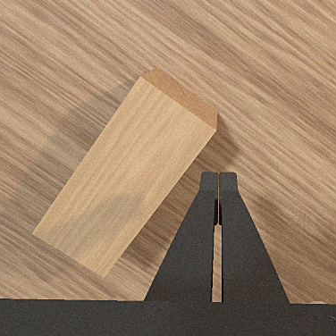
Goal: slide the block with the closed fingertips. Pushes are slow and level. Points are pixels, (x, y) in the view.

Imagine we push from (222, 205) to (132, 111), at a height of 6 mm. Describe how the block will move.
It slides, and turns counterclockwise by about 50° (seen from above).
